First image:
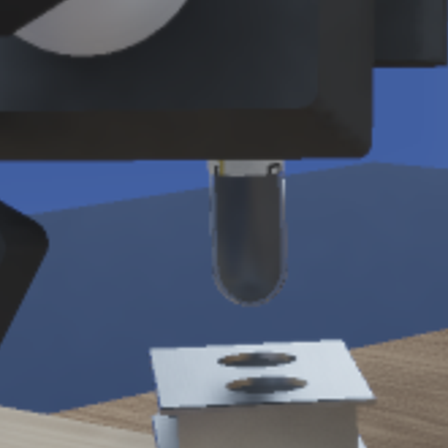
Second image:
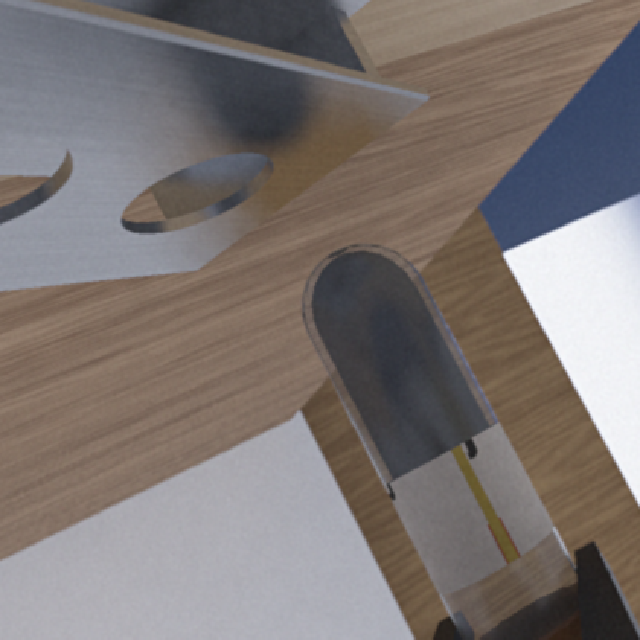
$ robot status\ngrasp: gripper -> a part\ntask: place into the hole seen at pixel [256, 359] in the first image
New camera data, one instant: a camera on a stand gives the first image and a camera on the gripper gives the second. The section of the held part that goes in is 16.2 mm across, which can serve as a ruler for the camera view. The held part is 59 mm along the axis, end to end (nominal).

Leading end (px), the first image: (251, 304)
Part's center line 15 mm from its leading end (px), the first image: (248, 236)
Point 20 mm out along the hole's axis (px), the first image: (253, 265)
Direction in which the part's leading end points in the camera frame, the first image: [0.03, 0.98, 0.21]
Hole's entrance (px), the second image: (200, 195)
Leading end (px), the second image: (337, 252)
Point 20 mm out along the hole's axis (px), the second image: (282, 357)
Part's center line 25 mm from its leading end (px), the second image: (427, 424)
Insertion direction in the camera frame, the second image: [-0.48, -0.87, 0.12]
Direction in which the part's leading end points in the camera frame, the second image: [-0.48, -0.87, 0.12]
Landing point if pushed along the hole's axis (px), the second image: (309, 198)
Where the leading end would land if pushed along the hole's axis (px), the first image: (252, 341)

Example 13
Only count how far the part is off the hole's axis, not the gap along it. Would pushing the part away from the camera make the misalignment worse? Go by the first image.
Yes

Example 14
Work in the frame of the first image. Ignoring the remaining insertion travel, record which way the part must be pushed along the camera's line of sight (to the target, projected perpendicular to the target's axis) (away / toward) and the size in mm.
Toward, 20 mm

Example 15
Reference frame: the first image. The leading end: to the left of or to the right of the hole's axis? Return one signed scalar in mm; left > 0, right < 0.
1

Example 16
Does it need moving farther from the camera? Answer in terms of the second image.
No.
